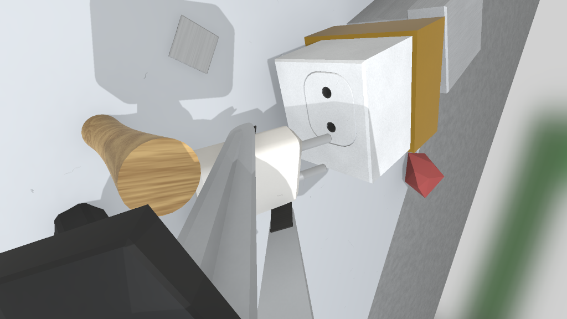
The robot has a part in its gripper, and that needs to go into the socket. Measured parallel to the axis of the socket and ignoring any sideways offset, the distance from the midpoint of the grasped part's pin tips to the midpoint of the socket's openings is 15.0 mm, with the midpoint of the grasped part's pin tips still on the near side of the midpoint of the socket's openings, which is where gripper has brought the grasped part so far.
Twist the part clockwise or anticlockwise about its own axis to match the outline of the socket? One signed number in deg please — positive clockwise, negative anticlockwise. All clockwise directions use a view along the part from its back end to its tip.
-16
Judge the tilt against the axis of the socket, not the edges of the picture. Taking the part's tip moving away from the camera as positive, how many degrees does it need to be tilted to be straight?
10°
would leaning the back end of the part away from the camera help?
no
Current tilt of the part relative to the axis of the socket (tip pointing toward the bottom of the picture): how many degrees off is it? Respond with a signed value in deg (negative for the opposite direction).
15
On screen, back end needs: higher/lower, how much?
Lower, 15°
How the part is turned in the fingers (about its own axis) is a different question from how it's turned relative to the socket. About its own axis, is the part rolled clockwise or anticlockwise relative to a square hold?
Clockwise
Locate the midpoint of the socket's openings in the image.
(328, 110)
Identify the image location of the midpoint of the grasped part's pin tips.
(327, 153)
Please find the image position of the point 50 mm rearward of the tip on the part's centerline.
(229, 185)
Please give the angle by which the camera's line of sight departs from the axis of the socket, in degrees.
46 deg
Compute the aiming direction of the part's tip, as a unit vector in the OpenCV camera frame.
[0.89, -0.28, 0.35]
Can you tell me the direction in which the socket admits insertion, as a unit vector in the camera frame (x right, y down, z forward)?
[0.71, -0.47, 0.52]
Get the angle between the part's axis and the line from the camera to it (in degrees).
61 deg
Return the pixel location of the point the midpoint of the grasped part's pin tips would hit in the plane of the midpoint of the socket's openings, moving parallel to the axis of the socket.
(345, 139)
